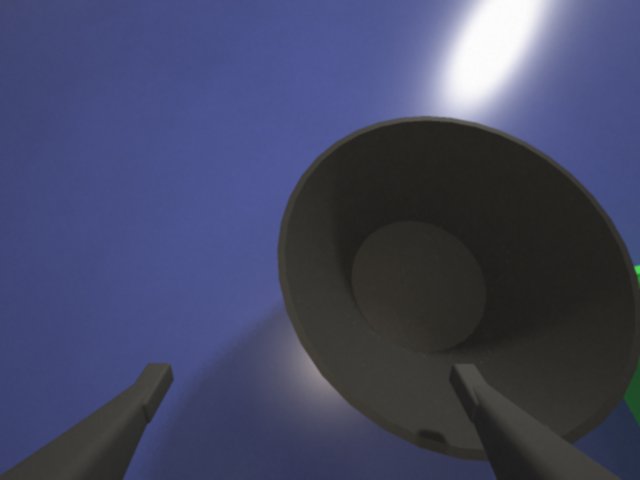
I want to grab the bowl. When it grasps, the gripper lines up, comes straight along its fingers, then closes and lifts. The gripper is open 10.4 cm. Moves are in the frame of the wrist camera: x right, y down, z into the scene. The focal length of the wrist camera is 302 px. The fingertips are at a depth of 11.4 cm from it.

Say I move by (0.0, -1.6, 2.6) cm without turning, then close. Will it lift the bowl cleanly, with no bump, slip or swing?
No
